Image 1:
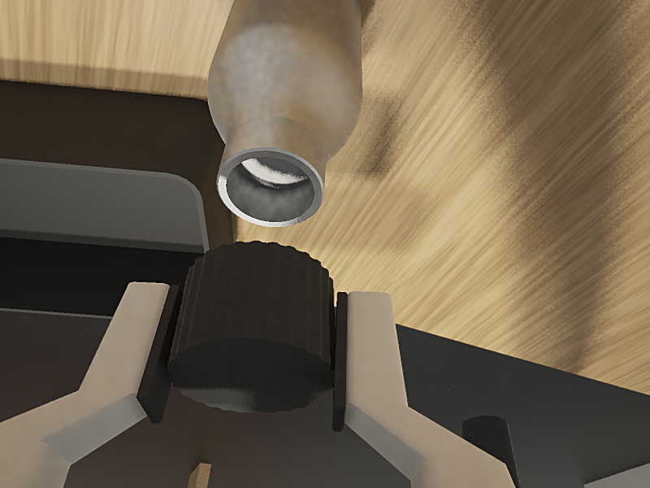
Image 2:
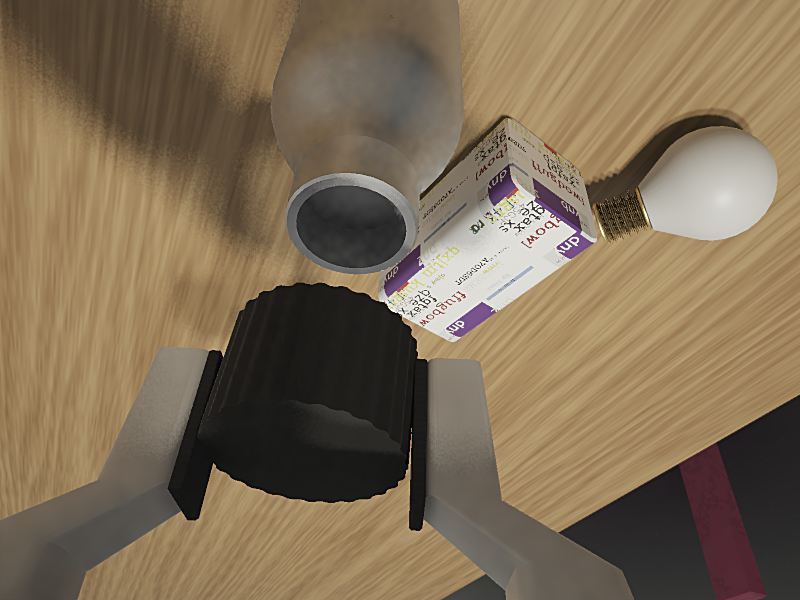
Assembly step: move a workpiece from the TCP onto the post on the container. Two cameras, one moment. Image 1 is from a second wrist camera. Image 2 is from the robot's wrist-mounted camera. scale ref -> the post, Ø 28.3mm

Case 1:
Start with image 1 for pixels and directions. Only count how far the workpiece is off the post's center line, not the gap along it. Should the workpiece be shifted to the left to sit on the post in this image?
Yes

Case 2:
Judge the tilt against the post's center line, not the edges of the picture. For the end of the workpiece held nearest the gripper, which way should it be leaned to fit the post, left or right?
left

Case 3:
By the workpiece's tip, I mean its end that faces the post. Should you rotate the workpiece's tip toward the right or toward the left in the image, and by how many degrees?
Toward the right, 2°
